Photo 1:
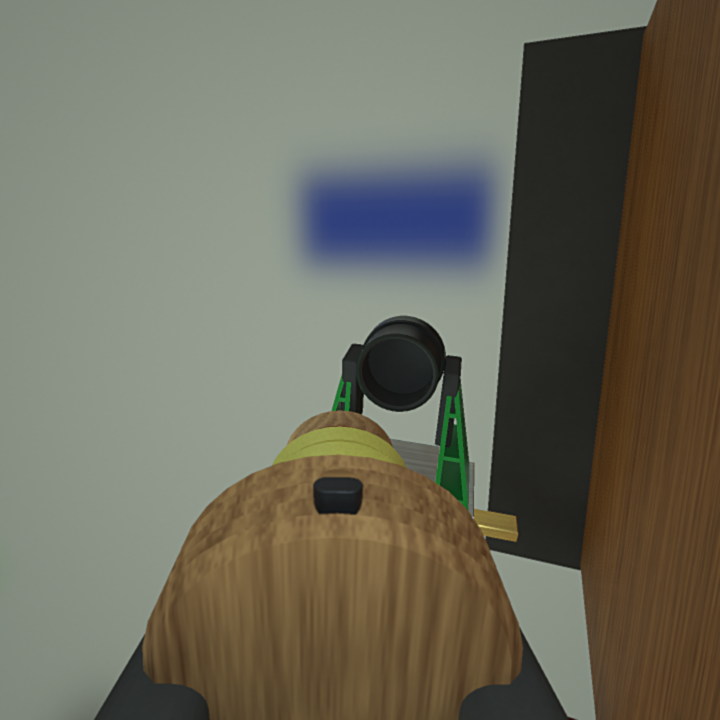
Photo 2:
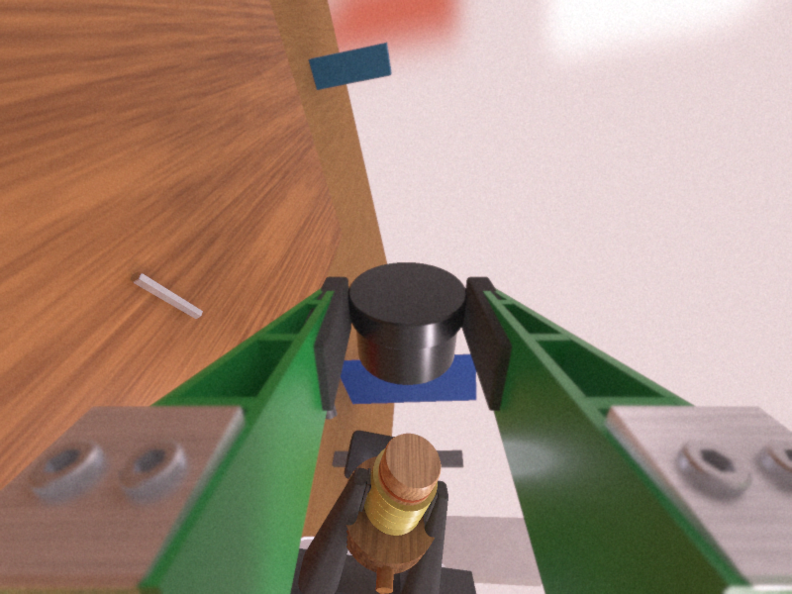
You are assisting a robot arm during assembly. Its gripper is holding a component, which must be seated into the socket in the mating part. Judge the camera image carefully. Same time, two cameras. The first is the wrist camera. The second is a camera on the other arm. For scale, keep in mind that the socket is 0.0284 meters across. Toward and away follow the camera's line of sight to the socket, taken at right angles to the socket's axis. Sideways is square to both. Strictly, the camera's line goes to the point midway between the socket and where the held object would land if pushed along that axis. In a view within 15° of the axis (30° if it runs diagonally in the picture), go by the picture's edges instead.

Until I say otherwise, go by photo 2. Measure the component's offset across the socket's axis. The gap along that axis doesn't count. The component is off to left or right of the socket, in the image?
Right
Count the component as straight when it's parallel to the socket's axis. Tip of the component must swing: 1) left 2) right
1
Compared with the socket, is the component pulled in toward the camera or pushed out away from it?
Pushed out
